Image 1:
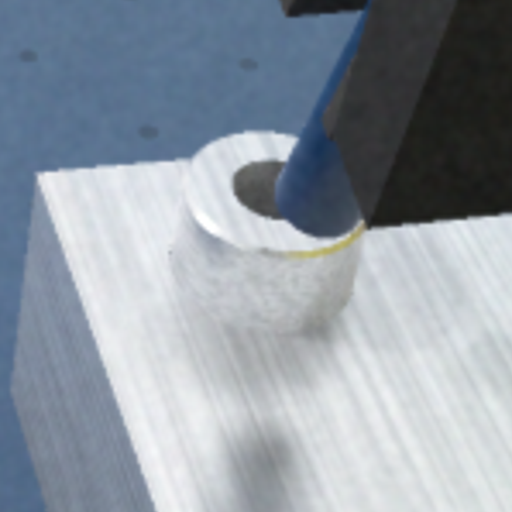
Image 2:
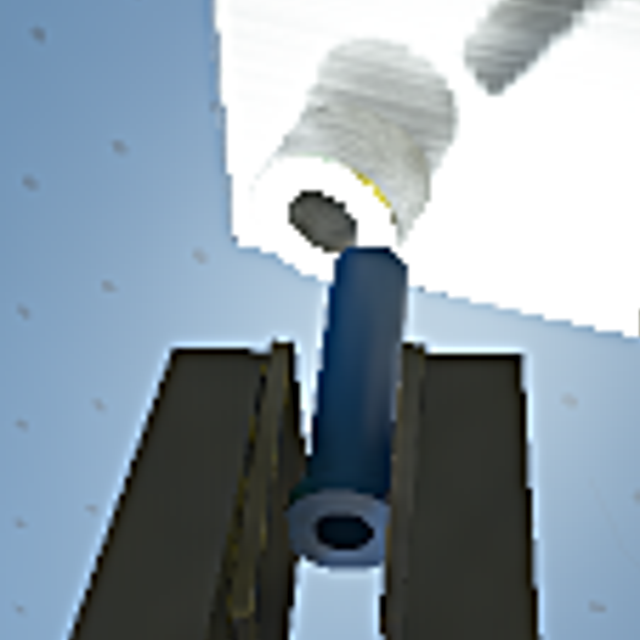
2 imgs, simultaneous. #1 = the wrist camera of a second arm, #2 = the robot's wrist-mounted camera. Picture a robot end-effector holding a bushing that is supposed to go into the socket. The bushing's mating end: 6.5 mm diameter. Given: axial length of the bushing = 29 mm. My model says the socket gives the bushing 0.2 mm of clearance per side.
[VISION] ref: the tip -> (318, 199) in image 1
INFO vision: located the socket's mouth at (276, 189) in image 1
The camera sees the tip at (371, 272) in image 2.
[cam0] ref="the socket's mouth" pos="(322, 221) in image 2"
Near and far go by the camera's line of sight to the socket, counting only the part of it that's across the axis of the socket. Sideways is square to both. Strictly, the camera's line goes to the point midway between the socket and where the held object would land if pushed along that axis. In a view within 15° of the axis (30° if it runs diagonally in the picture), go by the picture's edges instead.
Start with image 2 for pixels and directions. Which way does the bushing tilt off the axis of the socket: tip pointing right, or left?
left
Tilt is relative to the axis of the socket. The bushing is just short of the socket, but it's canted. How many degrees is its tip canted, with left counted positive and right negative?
+16°
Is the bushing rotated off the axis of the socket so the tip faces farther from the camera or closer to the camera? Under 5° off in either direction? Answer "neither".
farther
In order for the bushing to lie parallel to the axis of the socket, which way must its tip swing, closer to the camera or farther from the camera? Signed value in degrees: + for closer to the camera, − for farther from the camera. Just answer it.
9
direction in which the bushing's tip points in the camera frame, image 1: [-0.06, 0.58, 0.81]
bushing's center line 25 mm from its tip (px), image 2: (347, 489)
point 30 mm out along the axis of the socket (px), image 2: (165, 452)
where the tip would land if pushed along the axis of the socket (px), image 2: (393, 237)
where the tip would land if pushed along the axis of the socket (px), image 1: (307, 249)
